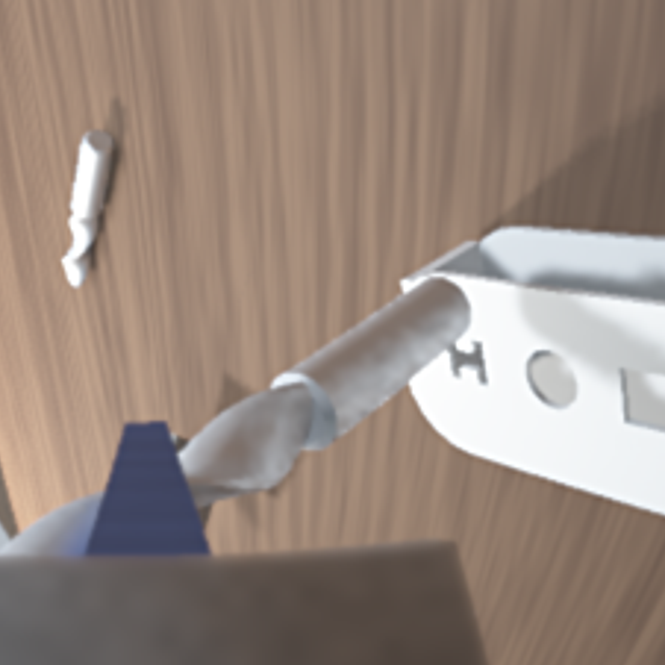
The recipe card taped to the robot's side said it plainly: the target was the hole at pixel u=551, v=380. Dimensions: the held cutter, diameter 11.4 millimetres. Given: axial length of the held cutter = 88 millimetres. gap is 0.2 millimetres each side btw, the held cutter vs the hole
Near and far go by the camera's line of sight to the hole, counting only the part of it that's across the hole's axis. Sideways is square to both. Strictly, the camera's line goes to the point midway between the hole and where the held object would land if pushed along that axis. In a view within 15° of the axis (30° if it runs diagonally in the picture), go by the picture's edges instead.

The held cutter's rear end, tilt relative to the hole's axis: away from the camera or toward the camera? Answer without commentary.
Toward
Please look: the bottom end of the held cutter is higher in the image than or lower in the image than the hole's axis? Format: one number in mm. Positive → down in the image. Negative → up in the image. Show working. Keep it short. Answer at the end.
Leading end at [444, 306], hole at [551, 380]
Gap along the axis ≈ 13.8 mm
Pushed straight in, it lands at [497, 272]
Its miss has a component of 118.8 px up in the image
Scale that way ≈ 5.74 px/mm
Offset = 118.8 / 5.74 = 20.7 mm
Final answer: -20.7
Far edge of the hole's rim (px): [532, 392]
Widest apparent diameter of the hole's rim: 66 px
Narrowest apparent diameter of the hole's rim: 46 px
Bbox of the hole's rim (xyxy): [524, 349, 578, 409]
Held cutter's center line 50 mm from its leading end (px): [243, 452]
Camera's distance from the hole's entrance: 16.3 cm
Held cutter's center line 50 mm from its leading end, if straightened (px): [190, 456]
